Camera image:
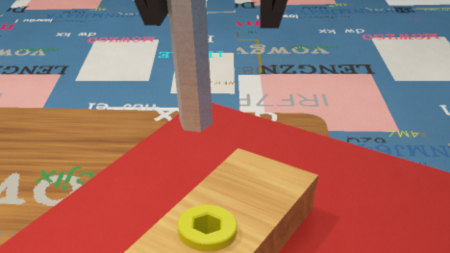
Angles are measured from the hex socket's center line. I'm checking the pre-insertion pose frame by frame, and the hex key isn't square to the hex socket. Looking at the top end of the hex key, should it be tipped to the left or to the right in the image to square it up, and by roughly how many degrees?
To the right, about 4°
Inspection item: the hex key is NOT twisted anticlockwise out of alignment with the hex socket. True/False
False
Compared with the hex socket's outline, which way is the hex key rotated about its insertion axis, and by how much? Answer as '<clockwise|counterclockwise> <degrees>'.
counterclockwise 19
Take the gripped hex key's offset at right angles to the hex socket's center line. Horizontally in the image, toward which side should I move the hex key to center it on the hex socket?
The right.
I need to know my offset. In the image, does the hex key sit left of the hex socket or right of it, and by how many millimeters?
Left of it, 3.6 mm
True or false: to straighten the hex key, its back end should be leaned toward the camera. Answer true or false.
false
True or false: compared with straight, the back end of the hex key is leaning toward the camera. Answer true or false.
true
